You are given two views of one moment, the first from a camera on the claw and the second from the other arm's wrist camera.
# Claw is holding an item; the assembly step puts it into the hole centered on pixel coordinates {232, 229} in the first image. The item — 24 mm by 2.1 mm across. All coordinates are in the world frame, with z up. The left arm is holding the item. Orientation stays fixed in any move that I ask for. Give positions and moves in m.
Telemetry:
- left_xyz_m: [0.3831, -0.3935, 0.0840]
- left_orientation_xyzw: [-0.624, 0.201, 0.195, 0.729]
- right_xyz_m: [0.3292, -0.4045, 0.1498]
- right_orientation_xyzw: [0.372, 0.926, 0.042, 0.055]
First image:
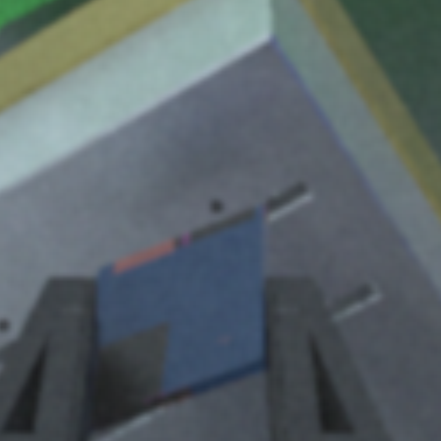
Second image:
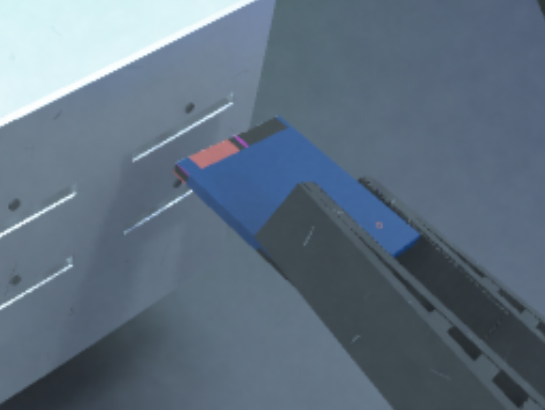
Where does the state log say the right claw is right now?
[0.3292, -0.4045, 0.1498]
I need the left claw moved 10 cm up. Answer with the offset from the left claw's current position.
[0.0000, 0.0000, 0.1000]
